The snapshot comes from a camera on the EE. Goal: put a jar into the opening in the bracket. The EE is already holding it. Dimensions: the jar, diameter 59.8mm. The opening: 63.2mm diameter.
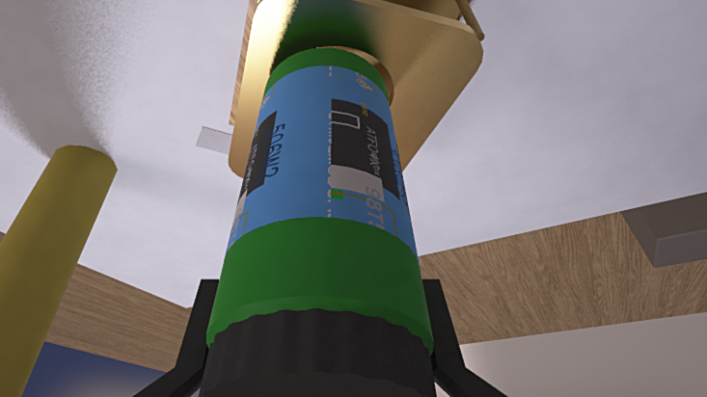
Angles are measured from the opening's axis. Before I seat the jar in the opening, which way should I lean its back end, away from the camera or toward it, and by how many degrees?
Away from the camera, by 7 degrees.
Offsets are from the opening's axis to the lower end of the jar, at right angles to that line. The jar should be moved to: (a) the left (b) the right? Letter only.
b
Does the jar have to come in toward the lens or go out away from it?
out
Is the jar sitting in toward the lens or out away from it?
in
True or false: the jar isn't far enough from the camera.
True
